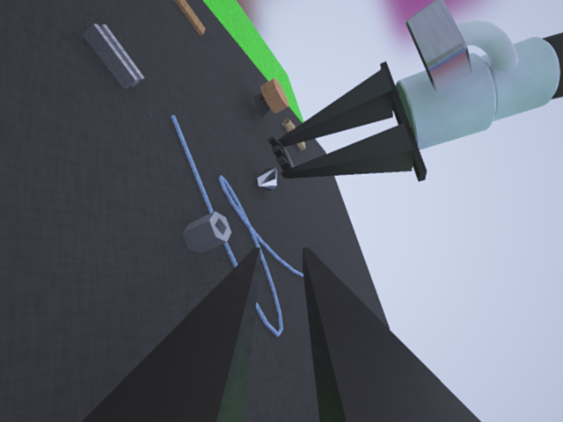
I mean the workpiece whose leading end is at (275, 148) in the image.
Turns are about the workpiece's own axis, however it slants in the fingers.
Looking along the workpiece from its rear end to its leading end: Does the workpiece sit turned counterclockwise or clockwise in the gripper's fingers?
clockwise
